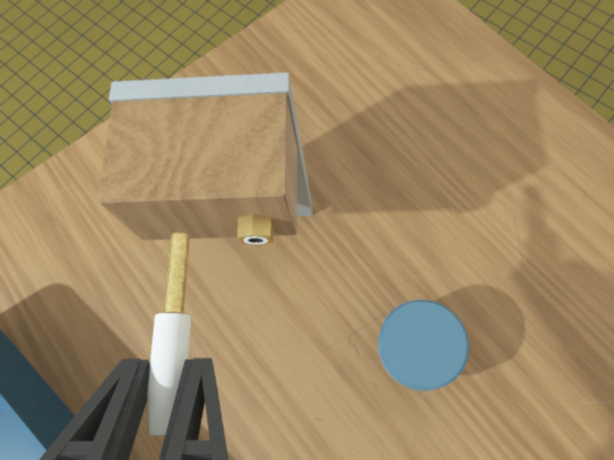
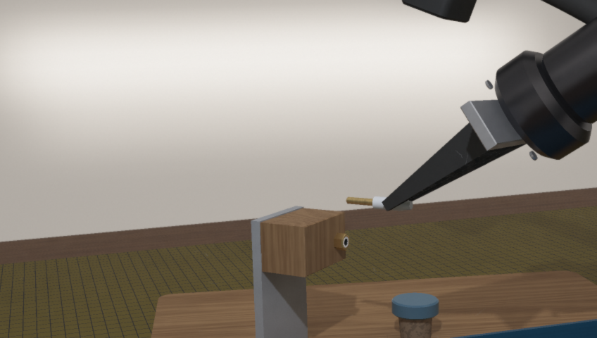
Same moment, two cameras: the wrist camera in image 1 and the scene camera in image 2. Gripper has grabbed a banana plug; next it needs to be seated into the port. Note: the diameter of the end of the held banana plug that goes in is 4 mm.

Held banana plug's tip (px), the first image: (180, 233)
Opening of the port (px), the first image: (255, 240)
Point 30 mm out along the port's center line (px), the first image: (251, 353)
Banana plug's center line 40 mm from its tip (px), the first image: (163, 433)
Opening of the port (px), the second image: (345, 242)
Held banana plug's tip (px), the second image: (347, 200)
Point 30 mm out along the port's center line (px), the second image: (391, 247)
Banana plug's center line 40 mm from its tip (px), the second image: (410, 205)
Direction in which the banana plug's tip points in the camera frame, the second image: [-0.85, -0.05, 0.53]
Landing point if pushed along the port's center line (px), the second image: (335, 199)
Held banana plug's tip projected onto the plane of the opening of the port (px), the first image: (183, 200)
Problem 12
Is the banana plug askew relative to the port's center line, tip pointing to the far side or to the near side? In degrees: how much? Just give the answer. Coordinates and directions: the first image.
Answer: 0 degrees
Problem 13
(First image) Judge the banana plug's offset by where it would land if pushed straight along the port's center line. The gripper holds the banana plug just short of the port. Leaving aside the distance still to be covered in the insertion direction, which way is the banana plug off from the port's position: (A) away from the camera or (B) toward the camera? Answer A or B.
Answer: B
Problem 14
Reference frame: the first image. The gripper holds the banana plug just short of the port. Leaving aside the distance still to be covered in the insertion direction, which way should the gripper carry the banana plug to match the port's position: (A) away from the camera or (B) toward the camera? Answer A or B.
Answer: A
